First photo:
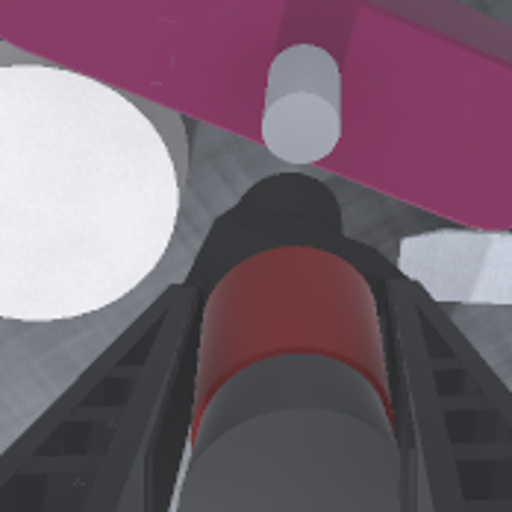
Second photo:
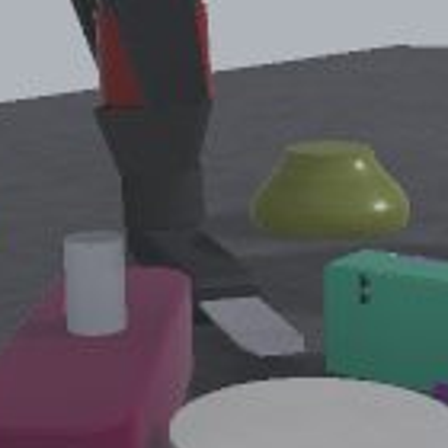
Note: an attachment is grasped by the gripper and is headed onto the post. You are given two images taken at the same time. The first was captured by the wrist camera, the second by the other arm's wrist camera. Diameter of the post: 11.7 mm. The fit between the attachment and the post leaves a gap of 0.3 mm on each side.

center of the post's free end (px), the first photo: (301, 128)
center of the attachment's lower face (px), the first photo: (287, 220)
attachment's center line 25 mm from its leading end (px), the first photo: (290, 327)
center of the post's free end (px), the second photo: (93, 237)
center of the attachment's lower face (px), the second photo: (164, 223)
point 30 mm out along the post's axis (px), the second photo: (88, 85)
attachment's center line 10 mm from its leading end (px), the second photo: (161, 173)
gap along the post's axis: 1.9 mm
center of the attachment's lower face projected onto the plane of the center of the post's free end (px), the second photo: (165, 232)
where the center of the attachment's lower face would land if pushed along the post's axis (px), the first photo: (288, 213)

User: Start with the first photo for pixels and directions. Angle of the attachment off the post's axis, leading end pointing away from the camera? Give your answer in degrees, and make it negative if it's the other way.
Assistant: 1

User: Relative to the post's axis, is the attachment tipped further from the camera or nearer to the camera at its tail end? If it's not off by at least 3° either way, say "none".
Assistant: none

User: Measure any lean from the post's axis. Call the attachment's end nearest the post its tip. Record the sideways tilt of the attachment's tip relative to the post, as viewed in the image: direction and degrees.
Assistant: Left, 3°

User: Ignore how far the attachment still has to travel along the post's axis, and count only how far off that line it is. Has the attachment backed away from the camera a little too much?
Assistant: Yes

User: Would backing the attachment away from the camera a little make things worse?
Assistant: Yes
